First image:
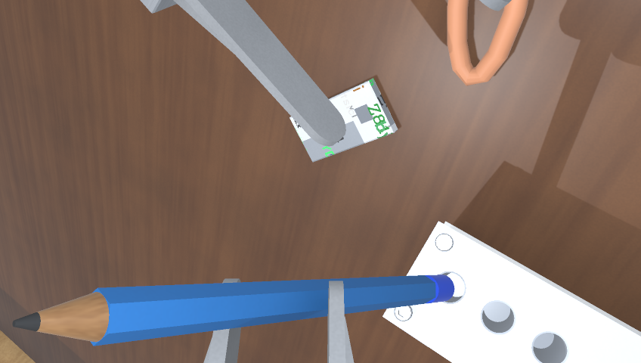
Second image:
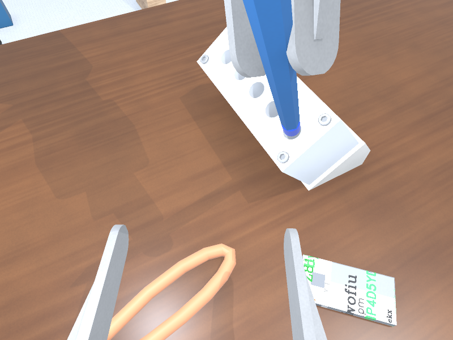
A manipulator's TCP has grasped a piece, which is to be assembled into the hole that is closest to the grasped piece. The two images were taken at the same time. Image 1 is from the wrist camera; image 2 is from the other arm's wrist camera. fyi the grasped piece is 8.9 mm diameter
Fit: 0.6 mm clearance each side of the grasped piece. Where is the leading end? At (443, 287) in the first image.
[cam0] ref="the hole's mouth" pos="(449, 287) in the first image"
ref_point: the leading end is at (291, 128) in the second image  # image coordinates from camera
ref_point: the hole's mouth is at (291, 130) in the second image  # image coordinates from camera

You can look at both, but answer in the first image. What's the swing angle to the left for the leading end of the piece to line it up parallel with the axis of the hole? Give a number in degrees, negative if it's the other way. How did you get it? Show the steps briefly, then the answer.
Leading end at (443, 287)
50 mm back along its center line: (361, 294)
If it were straight, that would be at (426, 294)
The difference has a component of 67.4 px to the left
At about 3.84 px/mm, that's 67.4 / 3.84 = 17.6 mm
Its back end leans asin(17.6 / 50) = 21° that way, so its leading end points to the right
Answer: 21
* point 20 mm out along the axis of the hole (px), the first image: (444, 289)
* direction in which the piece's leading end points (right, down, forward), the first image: [0.61, 0.12, 0.78]
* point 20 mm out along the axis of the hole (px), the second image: (275, 117)
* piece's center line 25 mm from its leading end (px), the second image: (289, 115)
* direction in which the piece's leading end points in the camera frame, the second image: [0.24, 0.10, 0.96]
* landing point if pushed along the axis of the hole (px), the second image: (294, 130)
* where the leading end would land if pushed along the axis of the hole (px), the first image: (444, 287)
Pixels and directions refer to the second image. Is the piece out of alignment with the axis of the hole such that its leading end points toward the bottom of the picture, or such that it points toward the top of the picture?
up
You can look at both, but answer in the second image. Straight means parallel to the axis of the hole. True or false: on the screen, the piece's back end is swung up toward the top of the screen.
False
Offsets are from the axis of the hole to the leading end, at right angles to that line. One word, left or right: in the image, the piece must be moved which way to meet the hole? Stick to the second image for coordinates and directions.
left
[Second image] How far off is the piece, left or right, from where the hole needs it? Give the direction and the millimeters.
1.6 mm right
